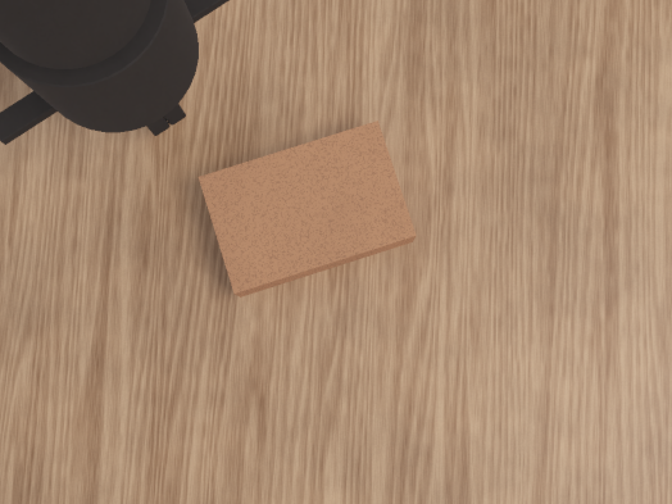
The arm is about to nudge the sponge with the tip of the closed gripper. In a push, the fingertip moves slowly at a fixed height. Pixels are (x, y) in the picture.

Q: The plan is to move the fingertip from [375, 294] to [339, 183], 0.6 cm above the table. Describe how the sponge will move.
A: It slides, and turns counterclockwise by about 40° (seen from above).
